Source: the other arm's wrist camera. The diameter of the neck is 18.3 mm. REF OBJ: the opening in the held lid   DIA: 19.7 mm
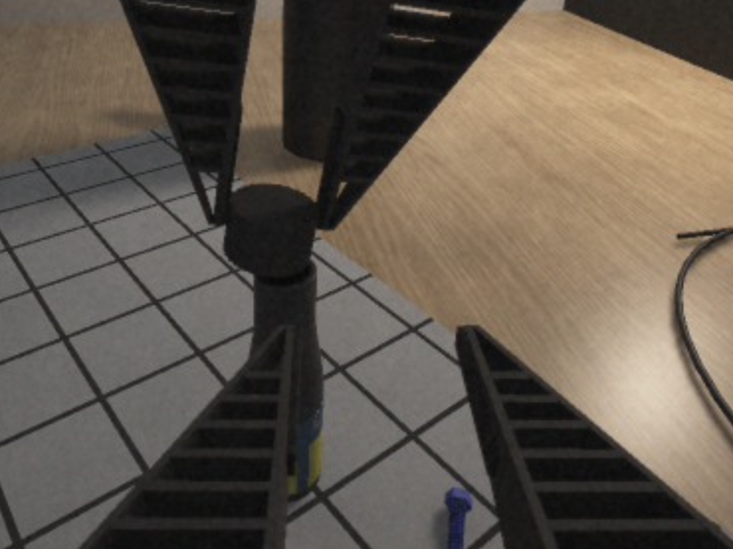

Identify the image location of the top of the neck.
(285, 268)

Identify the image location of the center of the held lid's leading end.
(266, 251)

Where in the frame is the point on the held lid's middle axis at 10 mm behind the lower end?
(272, 221)

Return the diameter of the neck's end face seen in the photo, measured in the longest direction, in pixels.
64

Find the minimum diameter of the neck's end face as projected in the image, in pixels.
37

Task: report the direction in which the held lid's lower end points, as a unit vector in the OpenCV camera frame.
[-0.18, 0.88, 0.43]

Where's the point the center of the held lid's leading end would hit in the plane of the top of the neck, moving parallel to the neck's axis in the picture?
(267, 267)

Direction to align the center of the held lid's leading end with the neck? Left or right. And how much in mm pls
5.2 mm right

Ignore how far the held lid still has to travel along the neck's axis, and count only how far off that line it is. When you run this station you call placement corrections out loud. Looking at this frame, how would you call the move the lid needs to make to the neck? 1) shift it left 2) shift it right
2

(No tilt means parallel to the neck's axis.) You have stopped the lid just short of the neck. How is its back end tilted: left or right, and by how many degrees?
Right, 9°

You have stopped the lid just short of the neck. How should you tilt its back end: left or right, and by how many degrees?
Left, 9°

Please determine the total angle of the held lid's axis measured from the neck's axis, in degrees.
9
